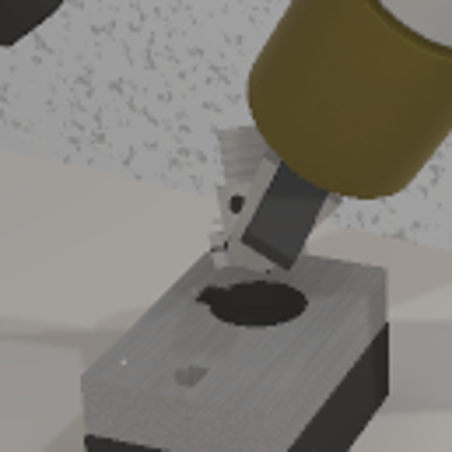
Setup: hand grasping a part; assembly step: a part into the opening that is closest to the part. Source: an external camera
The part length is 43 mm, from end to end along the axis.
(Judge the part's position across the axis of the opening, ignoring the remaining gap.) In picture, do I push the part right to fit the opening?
No

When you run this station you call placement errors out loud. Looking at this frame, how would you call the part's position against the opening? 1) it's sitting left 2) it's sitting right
2

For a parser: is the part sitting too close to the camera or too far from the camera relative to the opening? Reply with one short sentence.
It is too far from the camera.

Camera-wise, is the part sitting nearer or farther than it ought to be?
farther

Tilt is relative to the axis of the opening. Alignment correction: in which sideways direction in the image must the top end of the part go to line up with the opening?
Right

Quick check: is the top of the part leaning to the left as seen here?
Yes.

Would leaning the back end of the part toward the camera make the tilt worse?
No
